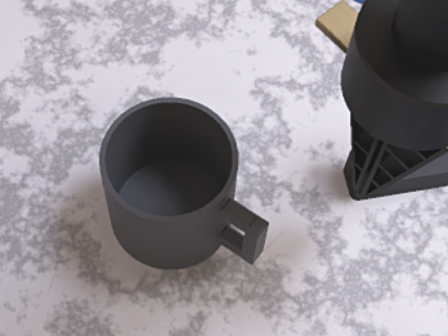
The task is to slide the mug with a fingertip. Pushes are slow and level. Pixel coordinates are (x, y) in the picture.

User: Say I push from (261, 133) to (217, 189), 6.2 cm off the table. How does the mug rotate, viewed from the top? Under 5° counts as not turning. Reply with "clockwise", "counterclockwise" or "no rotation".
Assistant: clockwise
